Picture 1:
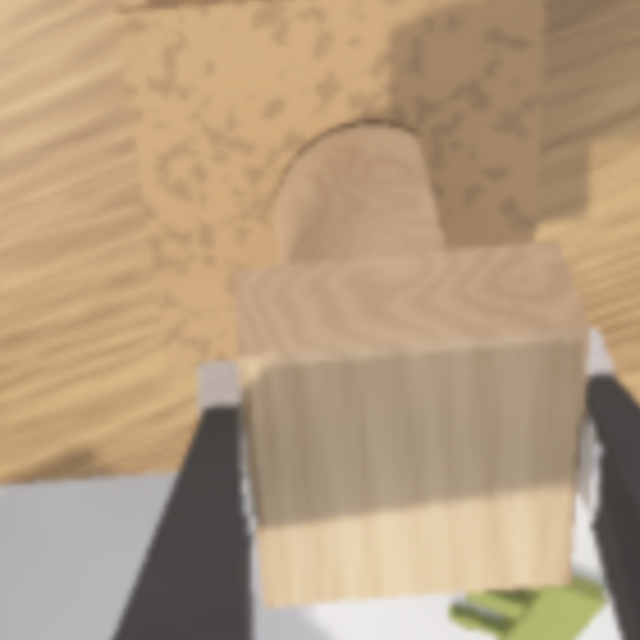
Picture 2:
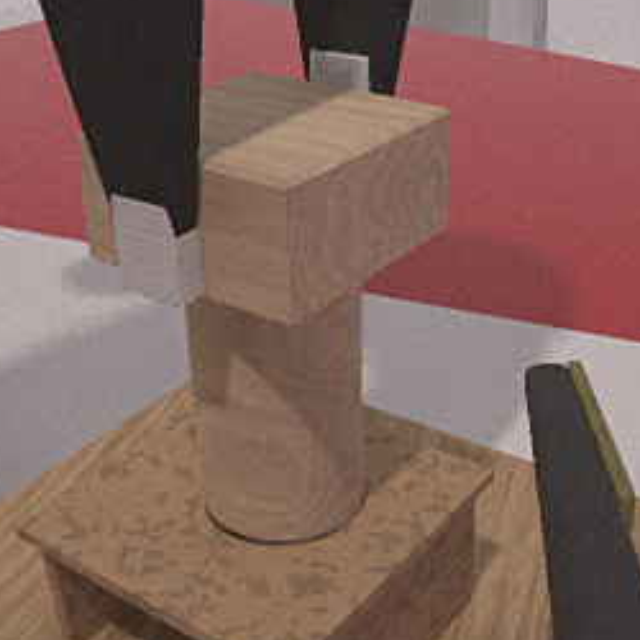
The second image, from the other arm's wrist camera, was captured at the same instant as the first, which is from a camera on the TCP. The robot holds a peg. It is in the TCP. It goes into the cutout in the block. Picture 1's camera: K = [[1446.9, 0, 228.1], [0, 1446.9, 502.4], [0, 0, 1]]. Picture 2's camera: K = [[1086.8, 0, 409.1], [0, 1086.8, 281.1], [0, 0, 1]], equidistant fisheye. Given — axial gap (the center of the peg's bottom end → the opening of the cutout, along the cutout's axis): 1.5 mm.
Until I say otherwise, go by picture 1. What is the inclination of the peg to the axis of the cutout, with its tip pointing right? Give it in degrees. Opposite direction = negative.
0
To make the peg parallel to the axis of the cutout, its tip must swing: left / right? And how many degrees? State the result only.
0 degrees
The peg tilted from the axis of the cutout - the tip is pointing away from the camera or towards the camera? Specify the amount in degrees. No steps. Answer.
1 degree towards
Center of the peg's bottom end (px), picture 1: (366, 209)
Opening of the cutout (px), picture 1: (366, 205)
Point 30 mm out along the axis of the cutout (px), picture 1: (383, 296)
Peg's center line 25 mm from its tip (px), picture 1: (380, 287)
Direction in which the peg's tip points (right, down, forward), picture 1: [-0.02, -0.64, 0.77]
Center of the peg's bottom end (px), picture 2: (283, 489)
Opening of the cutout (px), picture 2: (284, 495)
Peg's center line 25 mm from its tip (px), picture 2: (276, 376)
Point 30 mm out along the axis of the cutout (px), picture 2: (274, 359)
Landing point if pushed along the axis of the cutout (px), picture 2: (283, 495)
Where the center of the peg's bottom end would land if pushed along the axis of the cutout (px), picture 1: (365, 205)
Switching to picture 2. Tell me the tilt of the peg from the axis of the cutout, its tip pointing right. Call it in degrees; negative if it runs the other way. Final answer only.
-1
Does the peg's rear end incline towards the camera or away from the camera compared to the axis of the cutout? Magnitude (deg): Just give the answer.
1 degree towards
